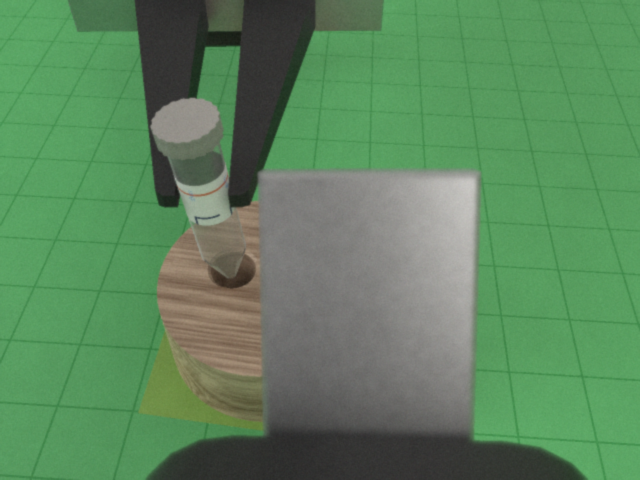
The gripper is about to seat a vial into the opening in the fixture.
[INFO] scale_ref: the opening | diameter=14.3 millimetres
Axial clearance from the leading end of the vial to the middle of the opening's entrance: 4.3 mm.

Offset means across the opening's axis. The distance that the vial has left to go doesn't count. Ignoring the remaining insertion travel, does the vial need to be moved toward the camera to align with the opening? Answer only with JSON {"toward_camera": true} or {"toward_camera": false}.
{"toward_camera": false}
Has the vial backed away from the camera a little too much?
No
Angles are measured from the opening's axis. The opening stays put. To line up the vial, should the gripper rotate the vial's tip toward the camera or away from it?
Rotate the tip 4° away from the camera.
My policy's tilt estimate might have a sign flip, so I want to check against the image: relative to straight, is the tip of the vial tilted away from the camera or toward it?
The tip is tilted toward the camera.
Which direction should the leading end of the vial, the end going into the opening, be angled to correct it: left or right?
left
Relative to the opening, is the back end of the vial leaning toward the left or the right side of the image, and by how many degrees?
Toward the left side, 5 degrees
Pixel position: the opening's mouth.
[233, 268]
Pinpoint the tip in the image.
[230, 274]
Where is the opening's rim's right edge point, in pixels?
[255, 264]
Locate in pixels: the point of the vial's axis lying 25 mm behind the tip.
[214, 219]
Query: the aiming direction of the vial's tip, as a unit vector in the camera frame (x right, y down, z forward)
[0.09, 0.65, 0.75]
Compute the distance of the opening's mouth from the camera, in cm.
23.2 cm
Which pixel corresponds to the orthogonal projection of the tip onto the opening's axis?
[231, 259]
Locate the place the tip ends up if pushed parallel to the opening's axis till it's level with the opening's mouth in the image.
[232, 282]
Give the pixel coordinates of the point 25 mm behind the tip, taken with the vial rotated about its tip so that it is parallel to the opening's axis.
[222, 221]
